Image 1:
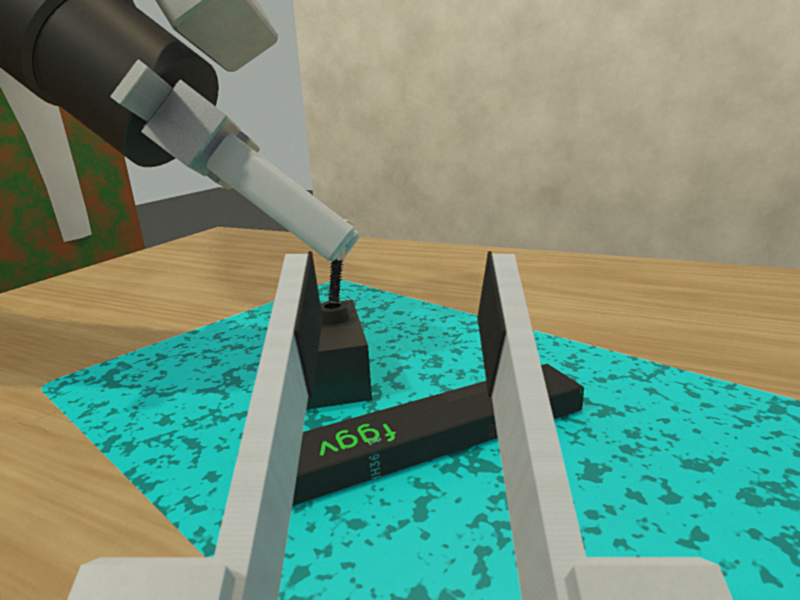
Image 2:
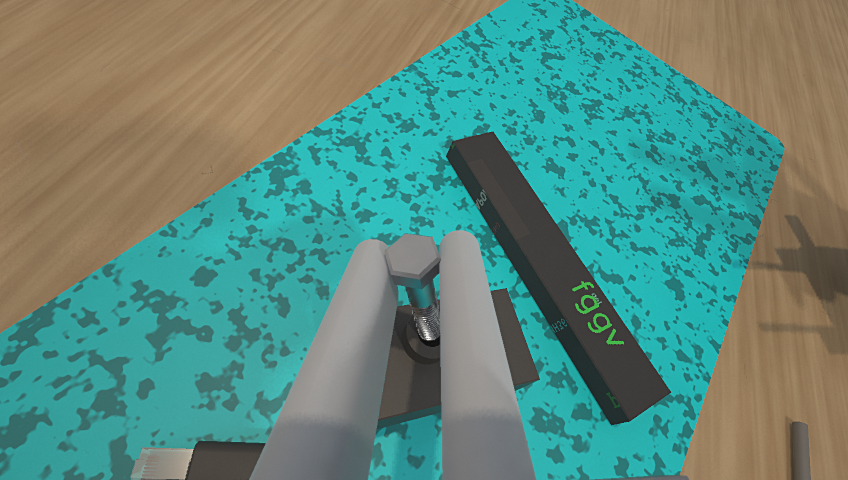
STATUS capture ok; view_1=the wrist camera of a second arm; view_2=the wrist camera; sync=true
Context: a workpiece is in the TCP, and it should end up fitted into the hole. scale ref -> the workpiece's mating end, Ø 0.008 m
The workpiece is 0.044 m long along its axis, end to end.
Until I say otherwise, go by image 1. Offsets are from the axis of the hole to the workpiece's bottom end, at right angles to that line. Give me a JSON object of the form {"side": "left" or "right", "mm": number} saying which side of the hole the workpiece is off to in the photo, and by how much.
{"side": "right", "mm": 0.8}
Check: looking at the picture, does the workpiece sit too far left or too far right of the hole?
Too far right
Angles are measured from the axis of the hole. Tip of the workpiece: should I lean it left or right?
Right.
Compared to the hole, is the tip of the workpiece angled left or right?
Left.
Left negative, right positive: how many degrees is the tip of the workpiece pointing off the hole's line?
-10°
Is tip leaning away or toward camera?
toward
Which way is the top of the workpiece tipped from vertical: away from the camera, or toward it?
away
